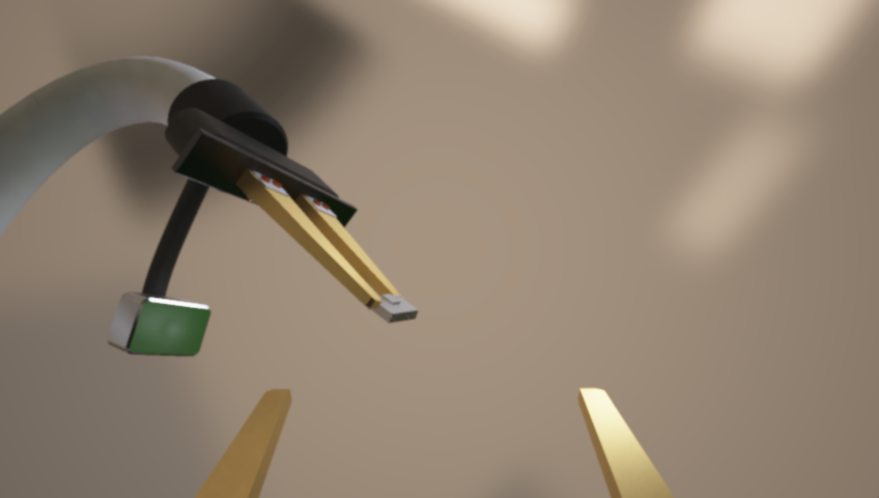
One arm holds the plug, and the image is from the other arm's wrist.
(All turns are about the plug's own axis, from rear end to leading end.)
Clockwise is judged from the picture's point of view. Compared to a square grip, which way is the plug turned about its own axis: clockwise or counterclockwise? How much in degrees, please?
Counterclockwise, 17°

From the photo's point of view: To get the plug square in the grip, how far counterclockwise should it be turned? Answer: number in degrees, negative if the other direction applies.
-17
